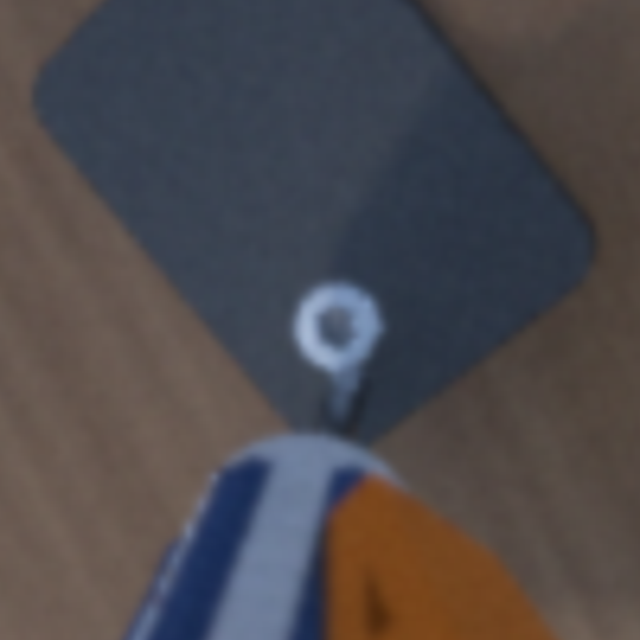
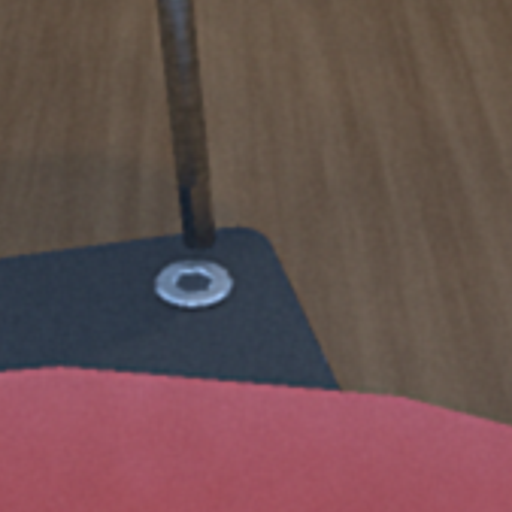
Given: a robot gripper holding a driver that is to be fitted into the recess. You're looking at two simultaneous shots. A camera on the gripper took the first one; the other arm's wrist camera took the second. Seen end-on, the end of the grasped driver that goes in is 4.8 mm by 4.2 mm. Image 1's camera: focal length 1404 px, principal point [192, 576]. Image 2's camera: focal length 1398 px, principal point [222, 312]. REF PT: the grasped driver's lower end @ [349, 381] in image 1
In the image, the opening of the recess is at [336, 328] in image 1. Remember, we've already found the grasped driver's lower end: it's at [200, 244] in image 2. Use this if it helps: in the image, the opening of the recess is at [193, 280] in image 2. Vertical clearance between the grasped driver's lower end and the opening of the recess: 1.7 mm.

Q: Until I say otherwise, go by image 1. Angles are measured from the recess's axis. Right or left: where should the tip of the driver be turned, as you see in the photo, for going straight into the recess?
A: right
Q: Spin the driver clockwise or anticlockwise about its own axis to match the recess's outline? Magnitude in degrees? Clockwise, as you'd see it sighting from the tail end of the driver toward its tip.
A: Can't tell exactly from this view: probably between 30° clockwise and 1° clockwise. I'd look again from closer, or from another side.
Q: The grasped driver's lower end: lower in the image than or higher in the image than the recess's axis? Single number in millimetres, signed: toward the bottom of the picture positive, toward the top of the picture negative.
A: 6.0
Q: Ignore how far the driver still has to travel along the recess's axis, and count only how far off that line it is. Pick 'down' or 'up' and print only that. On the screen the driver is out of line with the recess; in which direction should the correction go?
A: up
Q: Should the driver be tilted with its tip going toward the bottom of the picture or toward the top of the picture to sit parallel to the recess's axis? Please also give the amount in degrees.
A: Down, 4°
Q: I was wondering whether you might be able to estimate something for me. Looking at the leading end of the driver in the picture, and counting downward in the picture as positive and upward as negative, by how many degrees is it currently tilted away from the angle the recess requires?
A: -4°
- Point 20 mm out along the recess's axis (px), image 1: [296, 364]
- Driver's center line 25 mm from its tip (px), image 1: [330, 451]
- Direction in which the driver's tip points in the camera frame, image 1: [0.18, -0.42, 0.89]
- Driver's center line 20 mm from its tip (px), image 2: [186, 111]
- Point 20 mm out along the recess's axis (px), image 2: [190, 154]
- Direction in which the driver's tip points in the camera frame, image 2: [0.09, 0.86, 0.50]
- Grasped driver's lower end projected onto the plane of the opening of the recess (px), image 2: [200, 254]
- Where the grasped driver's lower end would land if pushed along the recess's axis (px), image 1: [352, 377]
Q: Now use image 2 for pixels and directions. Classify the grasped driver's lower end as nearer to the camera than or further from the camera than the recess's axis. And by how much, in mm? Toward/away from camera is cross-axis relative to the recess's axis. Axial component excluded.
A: Further, 6.3 mm
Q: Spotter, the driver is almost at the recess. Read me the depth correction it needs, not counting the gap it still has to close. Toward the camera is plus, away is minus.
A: +6.3 mm
